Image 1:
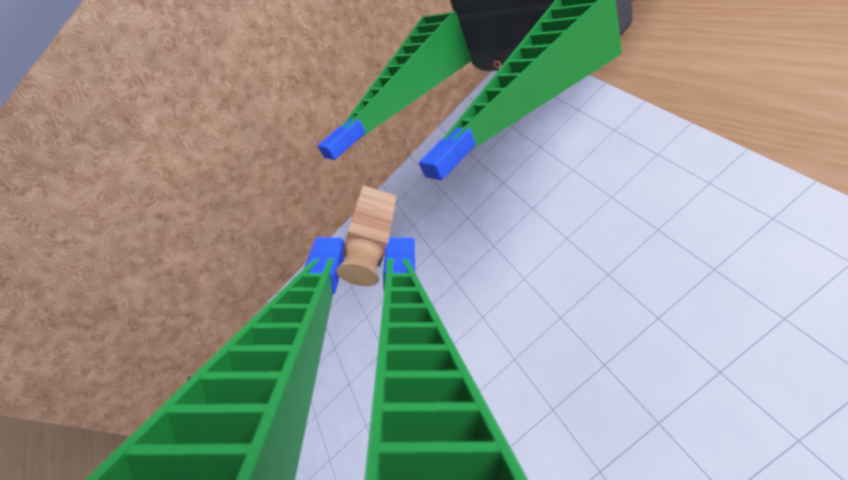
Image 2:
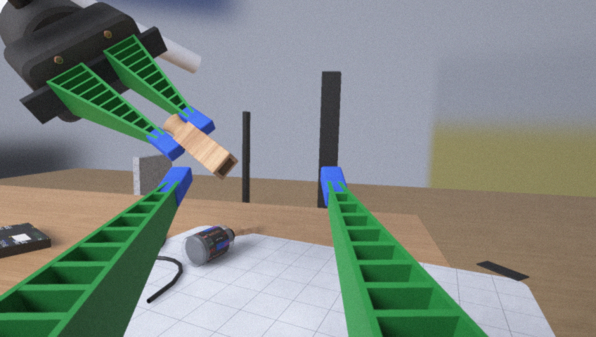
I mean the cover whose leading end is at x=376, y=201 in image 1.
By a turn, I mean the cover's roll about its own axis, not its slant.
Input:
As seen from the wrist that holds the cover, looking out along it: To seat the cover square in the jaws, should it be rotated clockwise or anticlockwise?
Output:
anticlockwise
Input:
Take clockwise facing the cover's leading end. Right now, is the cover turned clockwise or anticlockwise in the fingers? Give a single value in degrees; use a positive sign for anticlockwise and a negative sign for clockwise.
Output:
17
